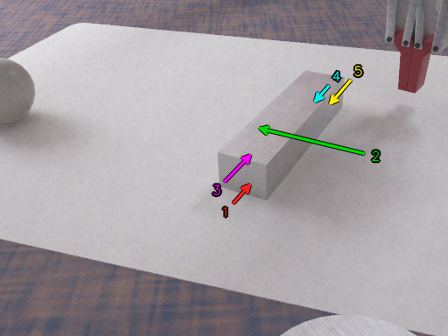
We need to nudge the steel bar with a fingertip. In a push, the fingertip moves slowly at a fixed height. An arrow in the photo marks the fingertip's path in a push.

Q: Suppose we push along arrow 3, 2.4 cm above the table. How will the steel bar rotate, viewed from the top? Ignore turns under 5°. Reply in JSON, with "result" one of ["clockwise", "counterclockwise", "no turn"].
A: {"result": "no turn"}
